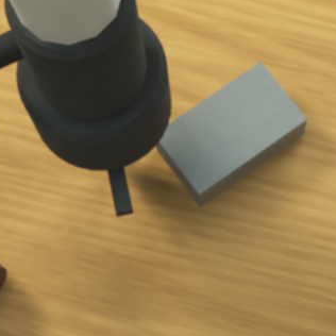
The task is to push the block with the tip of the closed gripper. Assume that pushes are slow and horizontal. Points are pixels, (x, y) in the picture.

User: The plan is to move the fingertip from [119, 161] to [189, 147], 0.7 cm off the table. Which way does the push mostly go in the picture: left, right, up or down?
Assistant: right

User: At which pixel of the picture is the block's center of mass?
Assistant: [230, 134]

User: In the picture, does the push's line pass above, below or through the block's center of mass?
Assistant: Through it

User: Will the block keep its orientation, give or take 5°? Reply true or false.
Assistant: true
